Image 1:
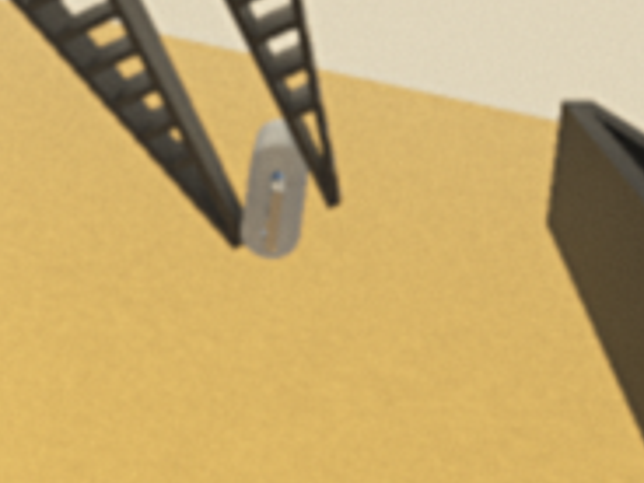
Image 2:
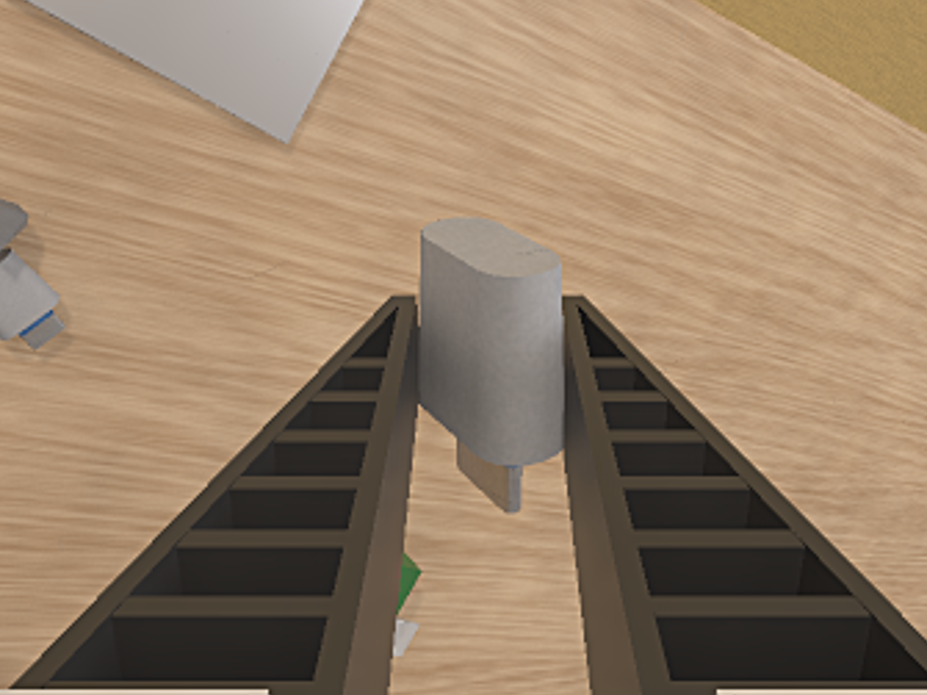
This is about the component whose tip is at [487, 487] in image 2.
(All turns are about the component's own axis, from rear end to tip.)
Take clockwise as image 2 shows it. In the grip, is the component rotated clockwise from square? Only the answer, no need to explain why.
No
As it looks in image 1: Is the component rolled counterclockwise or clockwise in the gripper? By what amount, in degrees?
Clockwise, 31.8°
